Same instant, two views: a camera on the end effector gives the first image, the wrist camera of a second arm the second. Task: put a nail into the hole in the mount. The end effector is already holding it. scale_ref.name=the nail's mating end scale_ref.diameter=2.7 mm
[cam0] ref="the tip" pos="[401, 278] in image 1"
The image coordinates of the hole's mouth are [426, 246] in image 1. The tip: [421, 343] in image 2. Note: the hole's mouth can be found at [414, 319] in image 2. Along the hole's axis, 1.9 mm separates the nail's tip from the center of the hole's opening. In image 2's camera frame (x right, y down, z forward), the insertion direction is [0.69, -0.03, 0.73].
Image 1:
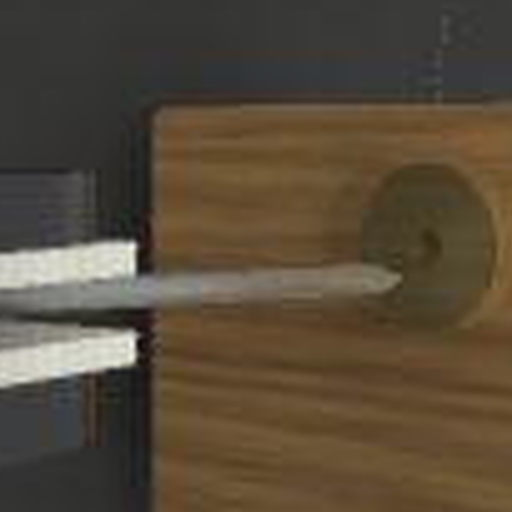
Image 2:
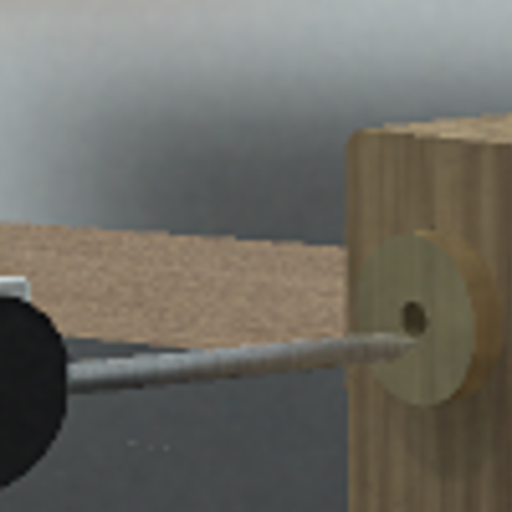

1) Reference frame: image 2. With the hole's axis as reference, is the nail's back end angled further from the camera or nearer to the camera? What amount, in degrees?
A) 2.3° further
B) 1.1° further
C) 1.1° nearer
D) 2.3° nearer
A
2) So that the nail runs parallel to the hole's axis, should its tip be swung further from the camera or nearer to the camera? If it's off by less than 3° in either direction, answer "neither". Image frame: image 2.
neither
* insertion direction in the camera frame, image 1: [0.50, 0.00, 0.87]
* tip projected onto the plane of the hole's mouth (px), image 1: [412, 277]
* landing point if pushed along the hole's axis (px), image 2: [435, 341]
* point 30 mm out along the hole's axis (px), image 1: [202, 270]
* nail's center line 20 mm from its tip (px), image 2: [250, 361]
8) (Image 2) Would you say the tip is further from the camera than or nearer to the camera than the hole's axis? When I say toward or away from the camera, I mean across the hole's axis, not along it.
nearer
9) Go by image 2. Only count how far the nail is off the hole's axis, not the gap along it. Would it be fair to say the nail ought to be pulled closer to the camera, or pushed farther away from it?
pushed
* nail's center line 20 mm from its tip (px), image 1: [268, 284]
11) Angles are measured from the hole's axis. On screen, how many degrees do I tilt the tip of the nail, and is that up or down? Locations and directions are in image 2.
4.3°, up
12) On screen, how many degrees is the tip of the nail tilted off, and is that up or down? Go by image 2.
4.3°, down
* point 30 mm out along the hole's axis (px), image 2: [163, 367]
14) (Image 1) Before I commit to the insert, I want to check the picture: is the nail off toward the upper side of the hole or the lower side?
It's off toward the lower side in the picture.
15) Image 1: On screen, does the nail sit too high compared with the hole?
No
